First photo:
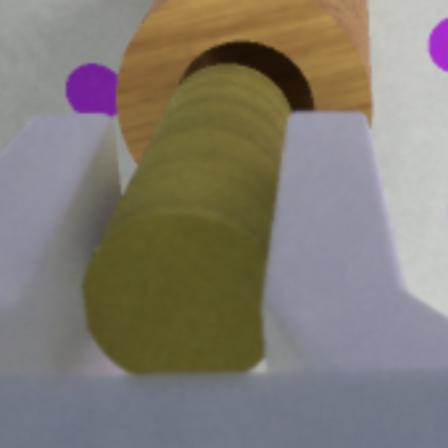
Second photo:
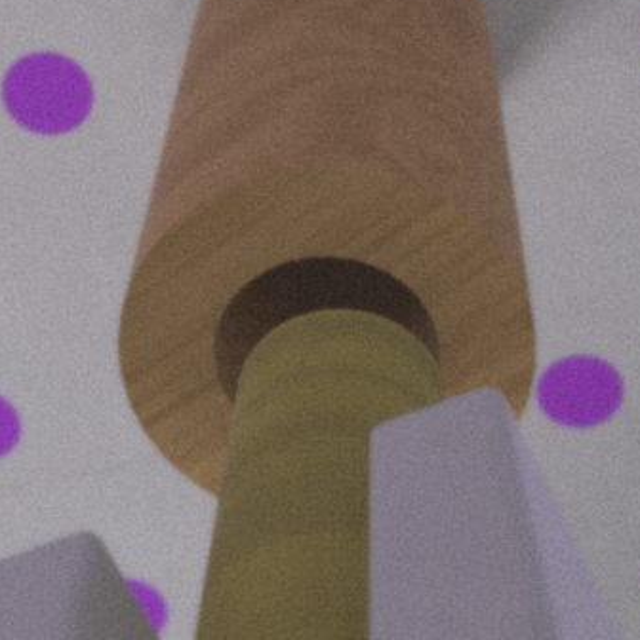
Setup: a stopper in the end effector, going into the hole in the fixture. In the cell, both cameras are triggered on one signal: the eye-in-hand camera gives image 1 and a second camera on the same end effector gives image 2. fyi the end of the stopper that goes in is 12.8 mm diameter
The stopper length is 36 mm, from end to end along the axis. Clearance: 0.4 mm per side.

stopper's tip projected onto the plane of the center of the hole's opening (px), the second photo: x=342, y=349
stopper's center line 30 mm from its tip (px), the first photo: x=193, y=265
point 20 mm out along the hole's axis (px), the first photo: x=226, y=187
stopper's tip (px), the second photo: x=340, y=398

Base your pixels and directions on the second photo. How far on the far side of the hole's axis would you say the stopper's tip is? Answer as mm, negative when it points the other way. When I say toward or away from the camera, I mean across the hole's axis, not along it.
-0.4
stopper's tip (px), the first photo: x=230, y=124
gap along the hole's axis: 4.8 mm
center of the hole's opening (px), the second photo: x=326, y=355
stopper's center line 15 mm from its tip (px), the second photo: x=334, y=584
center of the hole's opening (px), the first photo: x=245, y=108
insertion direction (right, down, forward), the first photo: [-0.05, -0.46, 0.89]

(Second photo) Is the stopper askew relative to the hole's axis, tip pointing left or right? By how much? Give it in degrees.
0°
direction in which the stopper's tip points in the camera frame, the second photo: [0.02, -0.34, 0.94]
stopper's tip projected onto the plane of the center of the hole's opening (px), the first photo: x=234, y=108
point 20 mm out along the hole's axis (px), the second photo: x=315, y=593

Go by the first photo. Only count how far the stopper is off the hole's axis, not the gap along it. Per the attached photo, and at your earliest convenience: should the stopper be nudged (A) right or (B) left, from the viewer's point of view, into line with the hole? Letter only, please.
A

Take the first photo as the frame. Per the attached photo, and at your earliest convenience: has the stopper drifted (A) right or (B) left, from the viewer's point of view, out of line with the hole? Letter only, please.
B
